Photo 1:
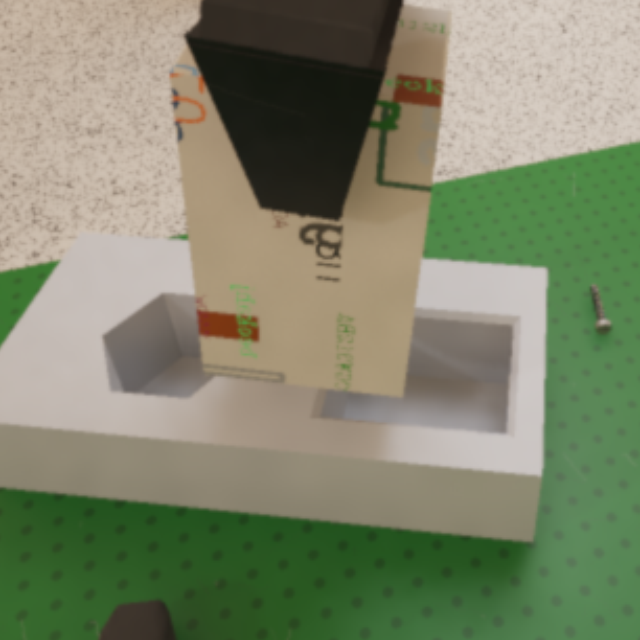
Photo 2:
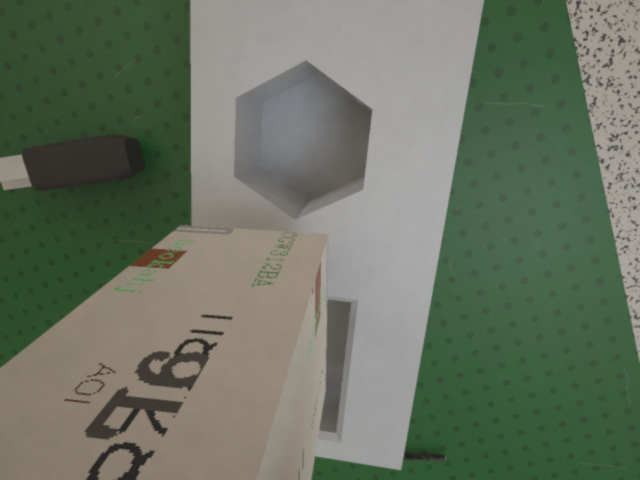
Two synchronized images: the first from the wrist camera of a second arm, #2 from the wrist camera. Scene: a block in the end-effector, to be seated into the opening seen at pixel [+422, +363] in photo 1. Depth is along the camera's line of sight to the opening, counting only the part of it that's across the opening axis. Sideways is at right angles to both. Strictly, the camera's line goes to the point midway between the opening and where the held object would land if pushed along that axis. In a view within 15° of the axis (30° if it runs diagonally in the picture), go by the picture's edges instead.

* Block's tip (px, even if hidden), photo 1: (317, 330)
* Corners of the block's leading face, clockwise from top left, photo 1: (243, 271), (411, 291), (399, 396), (208, 374)
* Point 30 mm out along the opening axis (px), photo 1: (420, 287)
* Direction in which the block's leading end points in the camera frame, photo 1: [-0.12, 0.76, 0.64]
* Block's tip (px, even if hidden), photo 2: (258, 312)
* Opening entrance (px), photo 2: (284, 366)
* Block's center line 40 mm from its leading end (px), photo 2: (200, 430)
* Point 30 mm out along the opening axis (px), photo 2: (261, 431)
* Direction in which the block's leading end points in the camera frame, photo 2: [0.13, -0.38, 0.92]
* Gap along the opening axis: 16.7 mm
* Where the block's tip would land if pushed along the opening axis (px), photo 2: (272, 288)
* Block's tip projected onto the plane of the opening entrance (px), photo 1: (322, 370)
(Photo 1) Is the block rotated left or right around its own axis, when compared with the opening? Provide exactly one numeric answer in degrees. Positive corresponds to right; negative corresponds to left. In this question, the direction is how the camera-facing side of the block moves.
+3
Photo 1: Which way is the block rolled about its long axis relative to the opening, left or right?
Right
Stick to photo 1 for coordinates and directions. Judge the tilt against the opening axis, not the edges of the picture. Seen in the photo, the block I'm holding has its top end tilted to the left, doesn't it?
No
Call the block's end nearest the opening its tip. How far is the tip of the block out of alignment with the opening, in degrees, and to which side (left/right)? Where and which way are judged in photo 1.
6 degrees, left
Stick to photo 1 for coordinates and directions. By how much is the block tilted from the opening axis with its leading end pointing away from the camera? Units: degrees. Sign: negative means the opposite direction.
+2
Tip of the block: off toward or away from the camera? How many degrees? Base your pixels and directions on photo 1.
Away, 2°
